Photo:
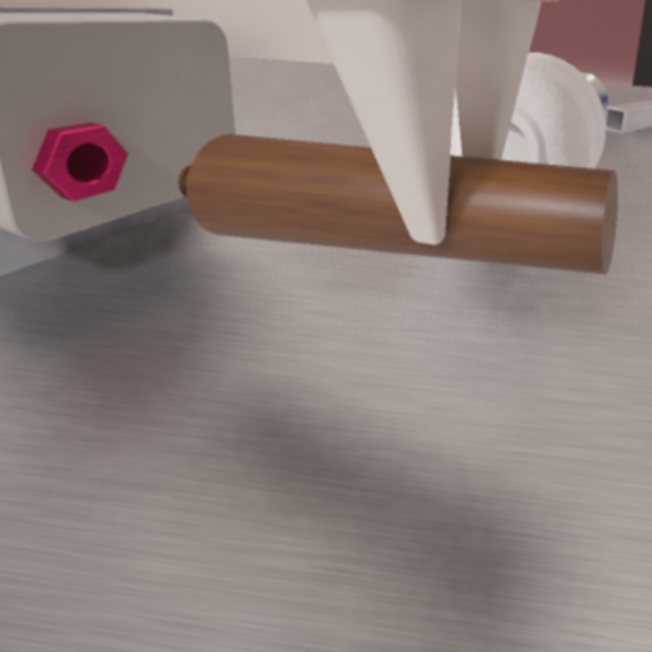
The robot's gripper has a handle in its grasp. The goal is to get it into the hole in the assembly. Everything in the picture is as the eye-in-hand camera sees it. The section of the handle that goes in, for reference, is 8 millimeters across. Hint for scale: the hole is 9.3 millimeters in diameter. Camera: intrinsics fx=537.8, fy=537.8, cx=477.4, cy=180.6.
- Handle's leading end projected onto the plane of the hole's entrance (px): (108, 158)
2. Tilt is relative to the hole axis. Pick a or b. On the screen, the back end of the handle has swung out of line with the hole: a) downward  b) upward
b
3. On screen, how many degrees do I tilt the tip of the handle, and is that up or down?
6.9°, up
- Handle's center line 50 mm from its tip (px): (388, 200)
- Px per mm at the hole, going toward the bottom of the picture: 4.3
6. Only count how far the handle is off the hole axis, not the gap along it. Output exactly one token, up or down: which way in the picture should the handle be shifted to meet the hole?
down
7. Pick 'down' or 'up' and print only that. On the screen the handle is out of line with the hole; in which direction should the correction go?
down
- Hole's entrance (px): (89, 163)
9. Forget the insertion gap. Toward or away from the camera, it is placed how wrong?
Too far away from the camera
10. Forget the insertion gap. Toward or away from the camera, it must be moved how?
Toward the camera
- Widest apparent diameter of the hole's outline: 43 px
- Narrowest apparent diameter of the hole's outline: 38 px
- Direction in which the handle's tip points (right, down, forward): [-0.93, -0.07, 0.36]
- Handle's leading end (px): (192, 181)
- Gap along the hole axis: 28.9 mm
